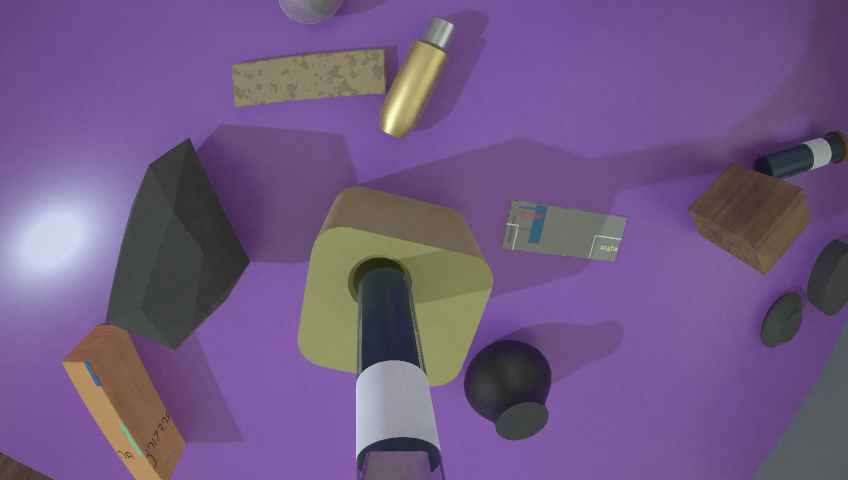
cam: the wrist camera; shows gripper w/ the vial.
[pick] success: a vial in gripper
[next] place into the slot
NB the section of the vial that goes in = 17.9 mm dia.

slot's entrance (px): (379,284)
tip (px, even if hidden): (384,288)
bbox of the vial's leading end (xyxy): [361, 267, 408, 307]
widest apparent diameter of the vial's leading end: 47 px
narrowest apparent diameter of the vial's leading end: 40 px
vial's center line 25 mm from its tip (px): (388,335)
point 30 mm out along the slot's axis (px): (377,333)
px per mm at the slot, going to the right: 3.0
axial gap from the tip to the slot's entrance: 1 mm
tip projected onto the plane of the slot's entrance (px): (384,287)
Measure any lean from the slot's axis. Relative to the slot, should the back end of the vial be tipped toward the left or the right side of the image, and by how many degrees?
Toward the left side, 3 degrees
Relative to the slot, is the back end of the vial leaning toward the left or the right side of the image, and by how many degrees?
Toward the right side, 3 degrees
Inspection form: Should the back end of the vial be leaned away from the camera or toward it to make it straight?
The back end should be leaned 5° toward the camera.
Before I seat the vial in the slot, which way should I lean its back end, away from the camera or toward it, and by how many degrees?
Toward the camera, by 5 degrees.
